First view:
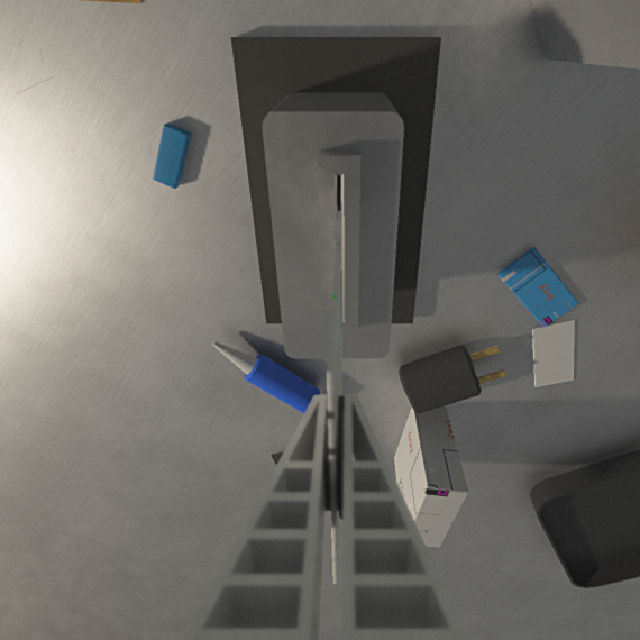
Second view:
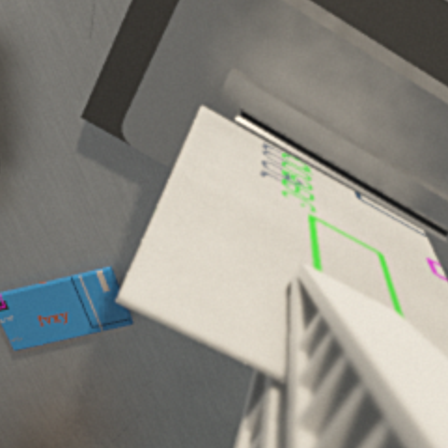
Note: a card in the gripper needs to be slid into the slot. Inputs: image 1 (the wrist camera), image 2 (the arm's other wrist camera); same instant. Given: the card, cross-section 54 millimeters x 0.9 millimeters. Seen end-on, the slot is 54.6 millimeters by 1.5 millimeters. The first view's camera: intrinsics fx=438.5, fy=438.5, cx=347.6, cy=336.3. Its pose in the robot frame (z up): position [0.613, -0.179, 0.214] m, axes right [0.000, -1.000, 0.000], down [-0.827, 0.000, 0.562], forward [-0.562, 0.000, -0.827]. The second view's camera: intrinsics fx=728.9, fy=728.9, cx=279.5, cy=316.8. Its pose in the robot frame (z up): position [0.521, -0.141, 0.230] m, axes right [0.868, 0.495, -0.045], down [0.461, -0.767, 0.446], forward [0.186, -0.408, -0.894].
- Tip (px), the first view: [340, 289]
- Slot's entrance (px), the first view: [339, 256]
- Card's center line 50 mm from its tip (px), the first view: [337, 375]
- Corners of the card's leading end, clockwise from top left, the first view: [338, 215], [341, 215], [342, 352], [339, 352]
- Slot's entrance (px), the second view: [347, 177]
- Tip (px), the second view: [315, 172]
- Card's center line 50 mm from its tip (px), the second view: [331, 271]
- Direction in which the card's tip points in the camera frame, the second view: [0.00, -0.47, 0.88]
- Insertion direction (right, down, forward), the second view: [0.05, -0.45, 0.89]
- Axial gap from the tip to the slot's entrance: 10 mm
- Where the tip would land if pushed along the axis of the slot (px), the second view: [316, 160]
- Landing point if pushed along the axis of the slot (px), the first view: [340, 276]
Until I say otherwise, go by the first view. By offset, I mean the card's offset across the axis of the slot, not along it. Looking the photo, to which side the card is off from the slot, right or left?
Right
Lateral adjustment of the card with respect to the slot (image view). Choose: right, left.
Left
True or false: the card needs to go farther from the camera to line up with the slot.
False
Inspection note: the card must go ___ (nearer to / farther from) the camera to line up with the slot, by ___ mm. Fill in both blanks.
Nearer to, 8 mm
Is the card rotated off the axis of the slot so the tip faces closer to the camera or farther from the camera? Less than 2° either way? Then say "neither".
Farther
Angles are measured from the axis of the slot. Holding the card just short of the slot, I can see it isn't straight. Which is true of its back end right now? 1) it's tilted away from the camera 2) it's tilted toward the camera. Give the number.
2
